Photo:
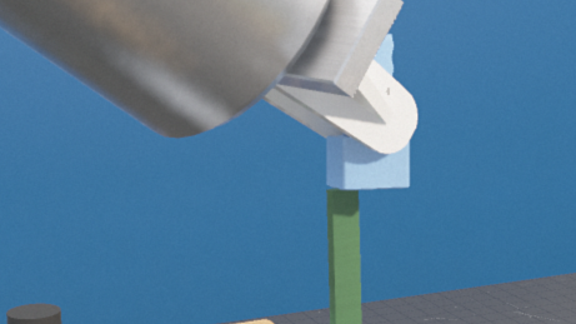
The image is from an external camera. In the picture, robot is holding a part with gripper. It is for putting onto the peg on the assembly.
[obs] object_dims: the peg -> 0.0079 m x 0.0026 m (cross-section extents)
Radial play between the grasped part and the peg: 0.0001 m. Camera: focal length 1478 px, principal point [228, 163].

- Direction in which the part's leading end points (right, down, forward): [0.01, 1.00, 0.10]
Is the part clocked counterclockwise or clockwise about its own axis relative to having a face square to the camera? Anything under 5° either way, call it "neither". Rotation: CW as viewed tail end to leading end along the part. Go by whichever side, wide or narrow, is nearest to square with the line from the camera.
Counterclockwise
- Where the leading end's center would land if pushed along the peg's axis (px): [367, 190]
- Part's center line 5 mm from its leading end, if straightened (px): [367, 166]
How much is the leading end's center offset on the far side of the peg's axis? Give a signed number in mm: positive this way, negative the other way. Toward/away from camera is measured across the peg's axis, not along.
-4
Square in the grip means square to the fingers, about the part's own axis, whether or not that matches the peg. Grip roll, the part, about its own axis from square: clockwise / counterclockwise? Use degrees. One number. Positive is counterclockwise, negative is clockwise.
-15
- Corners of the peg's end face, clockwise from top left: [326, 189], [352, 185], [358, 186], [332, 191]
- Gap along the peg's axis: 1 mm
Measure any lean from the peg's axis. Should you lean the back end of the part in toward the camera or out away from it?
toward
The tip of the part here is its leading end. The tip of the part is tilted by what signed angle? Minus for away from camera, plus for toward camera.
+6°
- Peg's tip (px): [342, 188]
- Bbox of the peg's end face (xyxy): [326, 185, 358, 191]
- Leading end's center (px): [367, 186]
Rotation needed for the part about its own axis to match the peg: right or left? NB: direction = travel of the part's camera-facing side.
Right
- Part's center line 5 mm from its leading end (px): [367, 165]
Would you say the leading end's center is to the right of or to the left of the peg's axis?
Right
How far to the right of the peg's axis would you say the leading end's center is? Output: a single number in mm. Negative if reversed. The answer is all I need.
6
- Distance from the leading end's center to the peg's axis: 7 mm
